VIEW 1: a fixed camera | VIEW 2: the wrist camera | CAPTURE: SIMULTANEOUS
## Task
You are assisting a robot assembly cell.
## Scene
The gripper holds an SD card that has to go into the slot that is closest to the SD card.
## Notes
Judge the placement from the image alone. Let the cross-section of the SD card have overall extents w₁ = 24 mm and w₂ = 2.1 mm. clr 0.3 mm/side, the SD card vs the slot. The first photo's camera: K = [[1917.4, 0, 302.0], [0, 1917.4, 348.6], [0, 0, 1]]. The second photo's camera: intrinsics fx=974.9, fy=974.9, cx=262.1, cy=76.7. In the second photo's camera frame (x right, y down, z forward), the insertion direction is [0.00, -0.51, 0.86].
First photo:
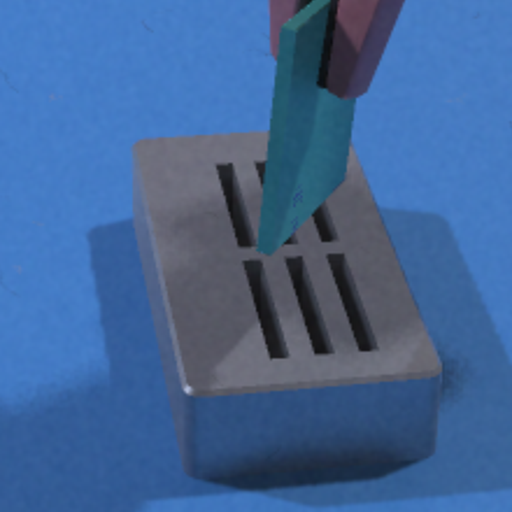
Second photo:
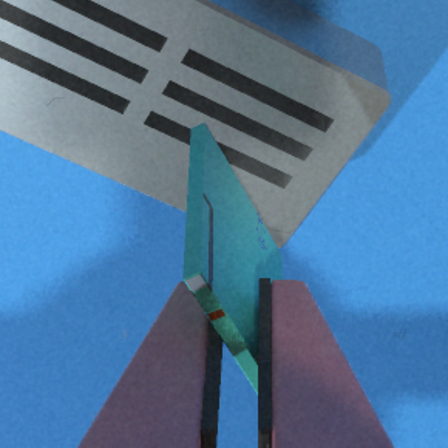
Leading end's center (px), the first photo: (302, 215)
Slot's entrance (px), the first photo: (308, 303)
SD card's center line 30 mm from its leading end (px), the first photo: (327, 9)
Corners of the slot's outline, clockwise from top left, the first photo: (284, 257), (302, 256), (334, 353), (314, 355)
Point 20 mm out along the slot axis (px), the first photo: (312, 179)
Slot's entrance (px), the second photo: (238, 121)
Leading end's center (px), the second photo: (237, 192)
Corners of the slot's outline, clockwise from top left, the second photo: (169, 80), (313, 148), (304, 161), (161, 93)
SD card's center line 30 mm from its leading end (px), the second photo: (241, 342)
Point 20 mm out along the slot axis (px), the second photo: (235, 204)
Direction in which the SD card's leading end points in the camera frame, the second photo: [-0.04, -0.45, 0.89]
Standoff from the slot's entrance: 15.1 mm
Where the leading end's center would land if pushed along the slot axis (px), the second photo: (239, 131)
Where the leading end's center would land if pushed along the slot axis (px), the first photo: (299, 308)
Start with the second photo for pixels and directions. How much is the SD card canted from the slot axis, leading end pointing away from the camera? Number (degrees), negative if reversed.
4.3
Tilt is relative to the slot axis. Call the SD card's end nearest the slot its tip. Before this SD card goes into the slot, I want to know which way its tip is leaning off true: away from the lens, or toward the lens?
Away from the lens
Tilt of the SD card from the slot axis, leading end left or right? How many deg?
Left, 2.0 deg
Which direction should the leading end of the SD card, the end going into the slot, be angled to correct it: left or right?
right
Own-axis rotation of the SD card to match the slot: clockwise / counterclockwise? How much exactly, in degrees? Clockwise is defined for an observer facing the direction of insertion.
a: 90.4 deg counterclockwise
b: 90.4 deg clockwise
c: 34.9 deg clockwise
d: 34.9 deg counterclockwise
d
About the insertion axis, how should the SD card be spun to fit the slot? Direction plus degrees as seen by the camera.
CCW 34.9°
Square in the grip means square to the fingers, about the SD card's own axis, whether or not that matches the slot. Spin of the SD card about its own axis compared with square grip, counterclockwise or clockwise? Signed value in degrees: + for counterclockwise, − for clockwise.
25.4
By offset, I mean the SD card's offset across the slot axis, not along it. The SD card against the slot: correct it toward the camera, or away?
toward the camera
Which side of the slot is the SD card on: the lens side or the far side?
the far side
